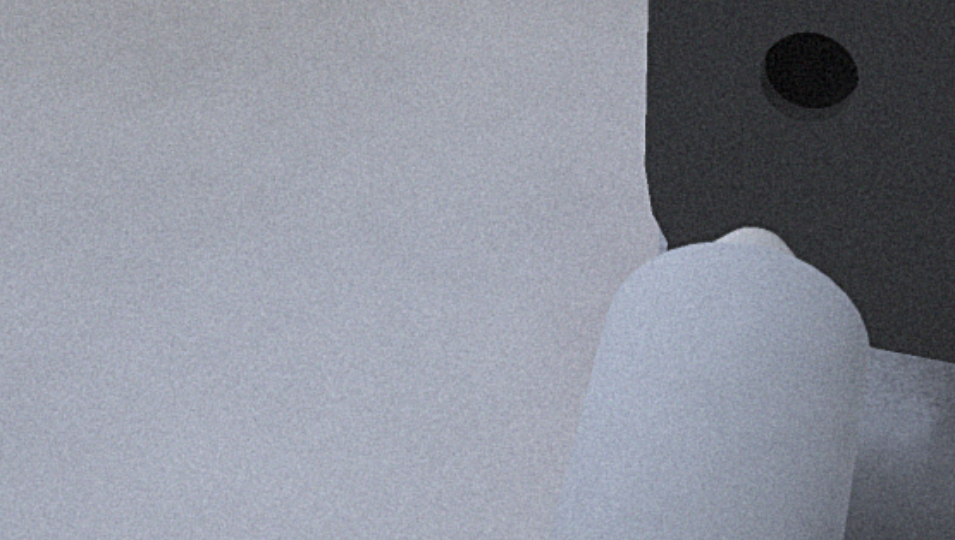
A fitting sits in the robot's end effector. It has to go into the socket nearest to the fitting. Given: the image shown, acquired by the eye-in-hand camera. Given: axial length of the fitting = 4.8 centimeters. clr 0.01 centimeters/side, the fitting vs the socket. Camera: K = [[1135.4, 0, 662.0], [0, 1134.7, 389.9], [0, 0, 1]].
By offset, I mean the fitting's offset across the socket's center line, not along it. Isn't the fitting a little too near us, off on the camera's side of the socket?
No
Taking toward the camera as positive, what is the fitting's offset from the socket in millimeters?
-1 mm
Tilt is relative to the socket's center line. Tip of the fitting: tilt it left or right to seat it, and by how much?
Right by 4°
